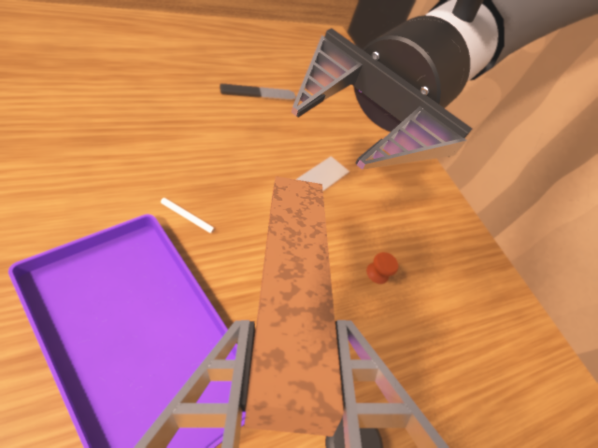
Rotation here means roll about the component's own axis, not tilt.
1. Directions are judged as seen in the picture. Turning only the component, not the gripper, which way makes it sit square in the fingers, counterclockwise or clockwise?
Counterclockwise
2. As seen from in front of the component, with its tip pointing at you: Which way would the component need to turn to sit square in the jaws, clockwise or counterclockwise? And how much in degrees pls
11° clockwise
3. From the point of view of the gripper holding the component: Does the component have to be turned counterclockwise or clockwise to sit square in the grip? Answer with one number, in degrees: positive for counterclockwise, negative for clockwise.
11
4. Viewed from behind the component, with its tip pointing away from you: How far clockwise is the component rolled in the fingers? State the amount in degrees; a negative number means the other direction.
11
